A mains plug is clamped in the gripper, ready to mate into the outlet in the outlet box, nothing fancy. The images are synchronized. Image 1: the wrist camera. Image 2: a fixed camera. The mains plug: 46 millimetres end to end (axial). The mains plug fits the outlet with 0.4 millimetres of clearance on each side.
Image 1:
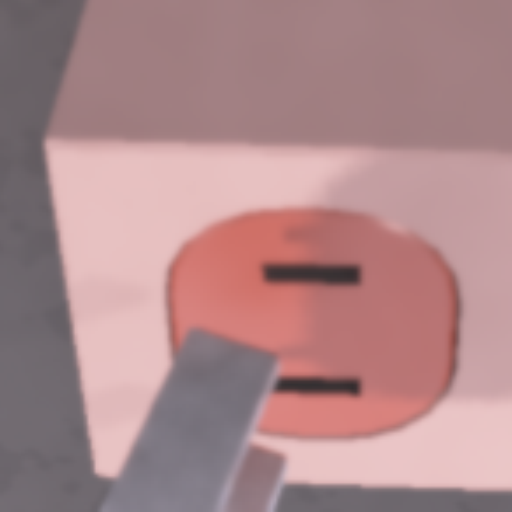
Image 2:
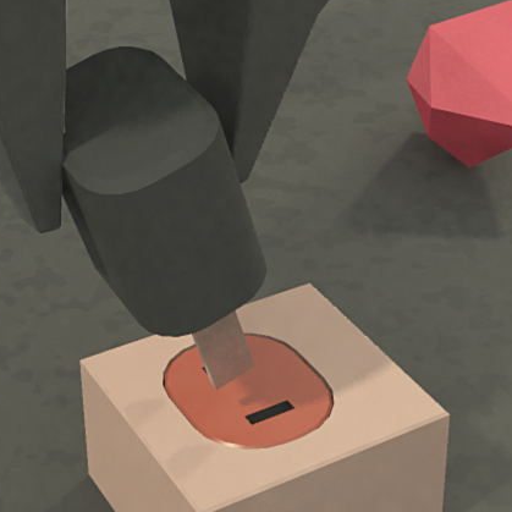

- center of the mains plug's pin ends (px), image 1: (242, 395)
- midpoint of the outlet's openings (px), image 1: (312, 331)
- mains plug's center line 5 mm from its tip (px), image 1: (211, 467)
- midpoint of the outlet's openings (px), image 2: (247, 387)
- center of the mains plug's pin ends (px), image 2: (211, 349)
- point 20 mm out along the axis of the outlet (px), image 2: (246, 271)
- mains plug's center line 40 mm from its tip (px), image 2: (131, 143)
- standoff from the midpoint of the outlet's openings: 6.8 mm
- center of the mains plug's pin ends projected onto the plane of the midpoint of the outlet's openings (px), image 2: (212, 387)
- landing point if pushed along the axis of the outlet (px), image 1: (253, 307)
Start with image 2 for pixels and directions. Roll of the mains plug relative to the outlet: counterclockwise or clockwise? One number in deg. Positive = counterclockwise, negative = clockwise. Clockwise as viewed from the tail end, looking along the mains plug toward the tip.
0
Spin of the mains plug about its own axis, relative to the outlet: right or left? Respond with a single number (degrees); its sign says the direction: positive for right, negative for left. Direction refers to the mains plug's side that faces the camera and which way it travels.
0
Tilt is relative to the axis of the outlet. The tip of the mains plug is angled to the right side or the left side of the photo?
It is angled to the right side.
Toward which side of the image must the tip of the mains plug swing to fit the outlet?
Left
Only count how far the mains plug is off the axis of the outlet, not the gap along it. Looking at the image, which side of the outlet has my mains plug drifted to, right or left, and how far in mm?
Left, 5.0 mm
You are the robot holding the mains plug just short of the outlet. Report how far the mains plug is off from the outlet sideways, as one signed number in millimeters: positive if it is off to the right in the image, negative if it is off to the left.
-5.0 mm
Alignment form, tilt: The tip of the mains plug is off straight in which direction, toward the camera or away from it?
The tip is off straight by 13° away from the camera.
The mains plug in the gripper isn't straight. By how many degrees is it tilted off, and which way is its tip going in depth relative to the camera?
13°, tip away from the camera
